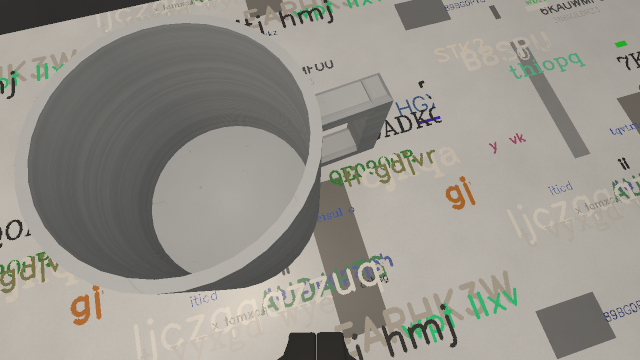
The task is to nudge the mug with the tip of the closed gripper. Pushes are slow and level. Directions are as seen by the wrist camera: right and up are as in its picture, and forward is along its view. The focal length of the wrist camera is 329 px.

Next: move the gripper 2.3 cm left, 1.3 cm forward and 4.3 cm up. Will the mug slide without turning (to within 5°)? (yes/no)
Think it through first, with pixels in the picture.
The push goes from (316, 356) to (266, 244).
In the picture, it goes mostly up.
The center of mass is at (230, 177). Projected to the push's height, it's at (241, 190).
The push's line passes through the center of mass.
Pushing up, through the center of mass, slides it with almost no turn.
Answer: yes

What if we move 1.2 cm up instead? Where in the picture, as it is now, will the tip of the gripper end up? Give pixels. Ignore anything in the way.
(316, 326)

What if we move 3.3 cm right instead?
(395, 356)

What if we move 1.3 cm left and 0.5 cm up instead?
(284, 344)
